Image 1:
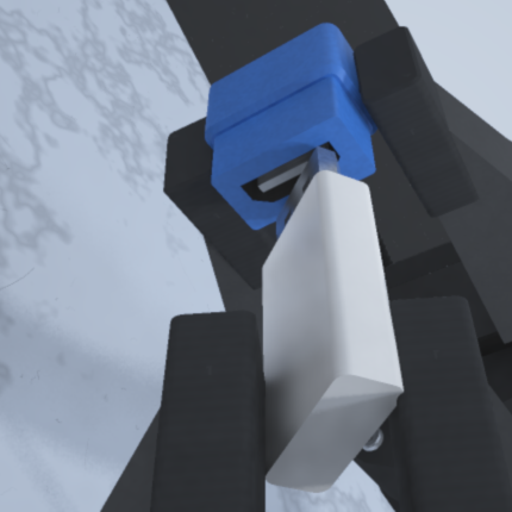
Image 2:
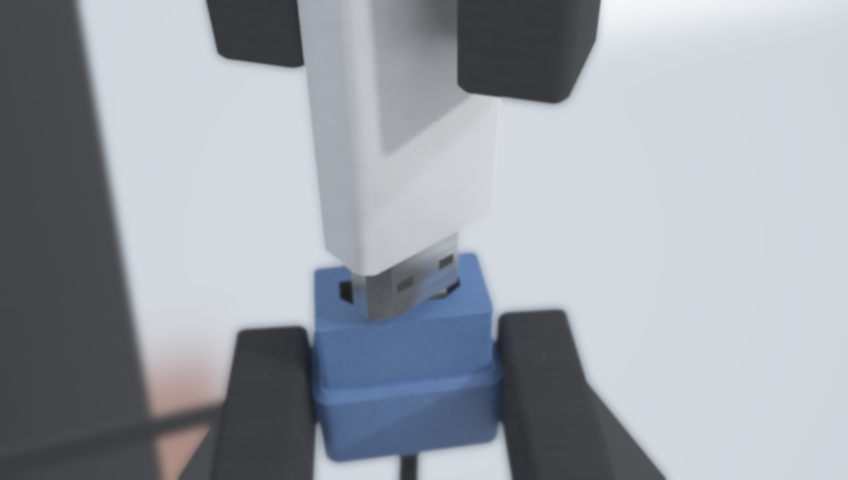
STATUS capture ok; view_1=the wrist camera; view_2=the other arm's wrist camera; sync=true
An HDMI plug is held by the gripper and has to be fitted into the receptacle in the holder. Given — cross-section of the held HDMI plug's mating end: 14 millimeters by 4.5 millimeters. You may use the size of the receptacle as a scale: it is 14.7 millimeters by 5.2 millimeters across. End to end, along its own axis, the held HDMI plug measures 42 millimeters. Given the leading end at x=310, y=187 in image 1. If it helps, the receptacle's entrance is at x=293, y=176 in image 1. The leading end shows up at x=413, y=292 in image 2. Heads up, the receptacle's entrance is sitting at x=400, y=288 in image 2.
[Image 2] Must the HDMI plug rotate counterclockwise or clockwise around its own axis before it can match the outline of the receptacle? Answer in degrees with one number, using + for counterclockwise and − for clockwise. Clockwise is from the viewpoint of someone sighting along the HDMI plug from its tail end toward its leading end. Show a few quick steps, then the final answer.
Across its leading end, its midline runs from x=366, y=318 to x=456, y=267
Matched to the receptacle, that would run from x=353, y=297 to x=471, y=286
So it's rolled about 34° counterclockwise
Answer: -34
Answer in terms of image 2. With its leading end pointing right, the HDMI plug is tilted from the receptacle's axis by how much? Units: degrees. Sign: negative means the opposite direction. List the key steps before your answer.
Leading end at x=413, y=292
30 mm back along its center line: x=409, y=44
If it were straight, that would be at x=400, y=47
The difference has a component of 9.3 px right
At about 10.88 px/mm, that's 9.3 / 10.88 = 0.9 mm
Its tail end leans asin(0.9 / 30) = 2° that way, so its leading end points left
Answer: -2
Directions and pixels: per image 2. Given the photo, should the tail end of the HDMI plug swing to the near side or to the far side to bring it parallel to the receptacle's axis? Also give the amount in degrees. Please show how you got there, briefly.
Leading end at x=413, y=292
30 mm back along its center line: x=409, y=44
If it were straight, that would be at x=400, y=47
The difference has a component of 3.0 px to the far side
At about 4.22 px/mm, that's 3.0 / 4.22 = 0.7 mm
Its tail end leans asin(0.7 / 30) = 1° that way, so its leading end points to the near side
Answer: 1° to the near side
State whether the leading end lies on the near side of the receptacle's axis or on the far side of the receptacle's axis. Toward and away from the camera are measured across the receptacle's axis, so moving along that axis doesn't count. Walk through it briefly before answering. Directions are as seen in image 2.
Image 2: leading end at x=413, y=292, receptacle at x=400, y=288
Image 1: leading end at x=310, y=187, receptacle at x=293, y=176
Let g be the gap along the axis, d the offset away from image 2's camera, and s the offset to the right in image 2
s ≈ 1.5 mm
In image 2 it looks -0.5 mm out along the axis: 0.75 g + 0.66 d - 0.01 s = -0.5
In image 1 it looks 1.7 mm out along the axis: 0.62 g - 0.7 d - 0.35 s = 1.7
Solving: g = 1.2 mm, d = -2.1 mm
Answer: near side
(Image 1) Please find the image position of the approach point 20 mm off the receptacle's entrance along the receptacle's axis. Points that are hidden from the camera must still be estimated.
x=297, y=276
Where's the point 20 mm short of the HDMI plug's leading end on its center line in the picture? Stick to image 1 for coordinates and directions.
x=318, y=285
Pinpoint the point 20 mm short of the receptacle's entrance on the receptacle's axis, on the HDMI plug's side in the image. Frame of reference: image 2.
x=390, y=144
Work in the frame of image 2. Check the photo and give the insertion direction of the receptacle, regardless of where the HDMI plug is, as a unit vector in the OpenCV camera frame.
[0.03, 0.79, 0.61]
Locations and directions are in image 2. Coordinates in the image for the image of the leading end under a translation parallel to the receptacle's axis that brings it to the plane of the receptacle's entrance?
x=413, y=299
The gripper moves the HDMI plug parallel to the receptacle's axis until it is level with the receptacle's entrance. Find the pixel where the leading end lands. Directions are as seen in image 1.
x=309, y=182
